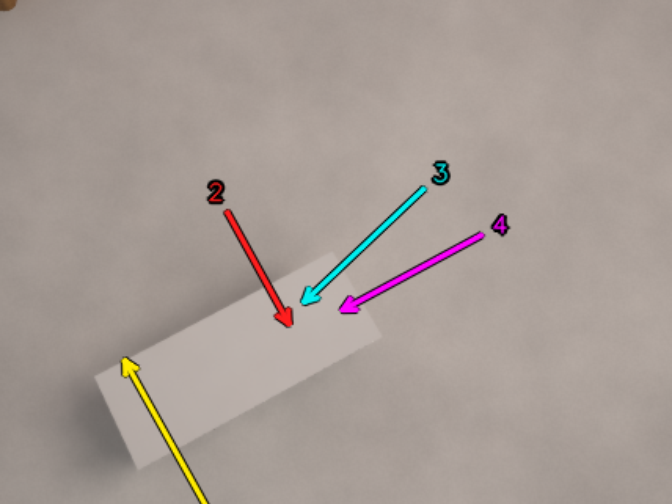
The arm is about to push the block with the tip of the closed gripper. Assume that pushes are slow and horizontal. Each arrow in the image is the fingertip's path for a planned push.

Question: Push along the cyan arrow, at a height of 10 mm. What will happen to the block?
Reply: It slides along with almost no turn.
